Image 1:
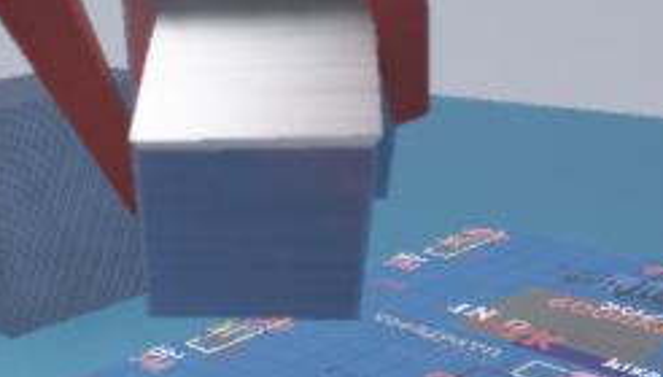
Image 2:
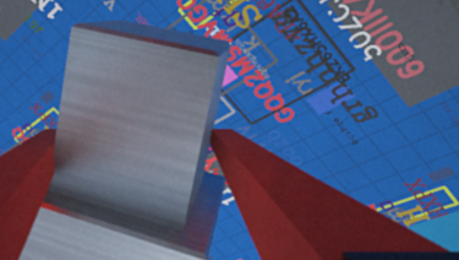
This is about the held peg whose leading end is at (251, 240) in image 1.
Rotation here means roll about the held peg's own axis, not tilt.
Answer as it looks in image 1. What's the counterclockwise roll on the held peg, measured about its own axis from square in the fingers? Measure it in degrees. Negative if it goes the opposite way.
-16

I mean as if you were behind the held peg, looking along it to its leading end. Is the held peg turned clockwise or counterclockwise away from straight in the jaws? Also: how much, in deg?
16° counterclockwise

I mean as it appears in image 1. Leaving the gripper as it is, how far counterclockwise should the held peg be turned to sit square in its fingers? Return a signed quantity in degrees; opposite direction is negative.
16

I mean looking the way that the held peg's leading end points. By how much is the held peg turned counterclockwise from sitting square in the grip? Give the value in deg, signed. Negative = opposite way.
16
